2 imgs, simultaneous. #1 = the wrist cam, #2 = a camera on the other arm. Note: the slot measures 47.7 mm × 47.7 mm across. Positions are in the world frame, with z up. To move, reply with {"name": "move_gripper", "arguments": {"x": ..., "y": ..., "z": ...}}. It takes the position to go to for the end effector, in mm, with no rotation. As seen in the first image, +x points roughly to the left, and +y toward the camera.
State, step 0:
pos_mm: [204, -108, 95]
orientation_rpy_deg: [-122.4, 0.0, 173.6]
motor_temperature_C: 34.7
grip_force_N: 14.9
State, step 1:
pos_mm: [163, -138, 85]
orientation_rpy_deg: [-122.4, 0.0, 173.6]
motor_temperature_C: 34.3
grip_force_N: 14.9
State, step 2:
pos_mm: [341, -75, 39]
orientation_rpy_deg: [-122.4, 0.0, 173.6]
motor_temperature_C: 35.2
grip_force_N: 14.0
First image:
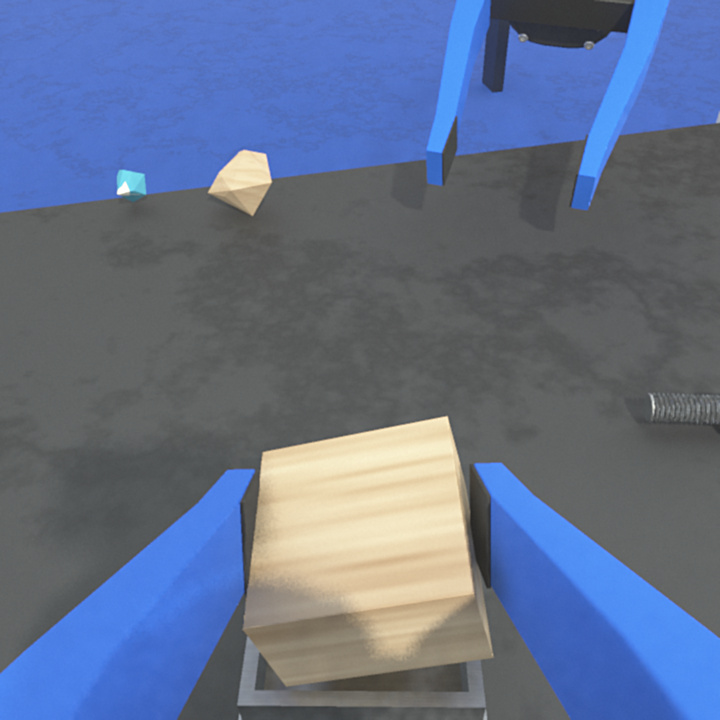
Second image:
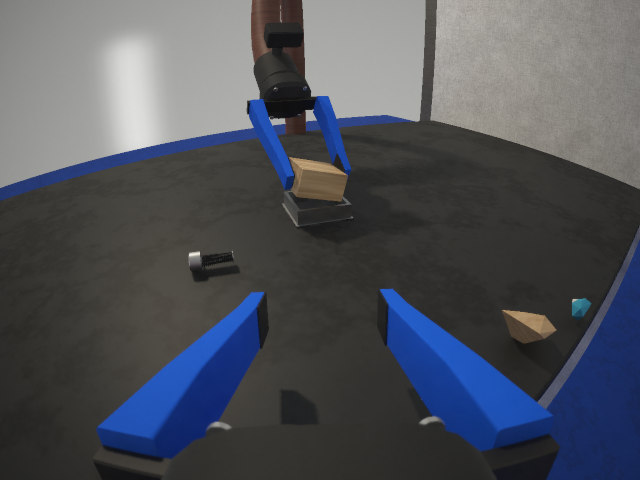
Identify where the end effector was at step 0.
[204, -108, 95]
